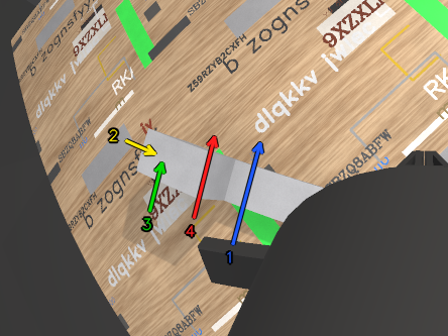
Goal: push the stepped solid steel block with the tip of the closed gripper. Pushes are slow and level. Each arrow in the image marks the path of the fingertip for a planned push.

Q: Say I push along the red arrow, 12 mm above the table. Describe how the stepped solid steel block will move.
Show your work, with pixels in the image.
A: The push goes from (194, 217) to (214, 137).
In the image, it goes mostly up.
The center of mass is at (219, 176). Projected to the push's height, it's at (225, 177).
The push's line passes left of the center of mass.
Pushing up, left of the center of mass, turns it clockwise.
Answer: It slides, and turns clockwise by about 30° (seen from above).
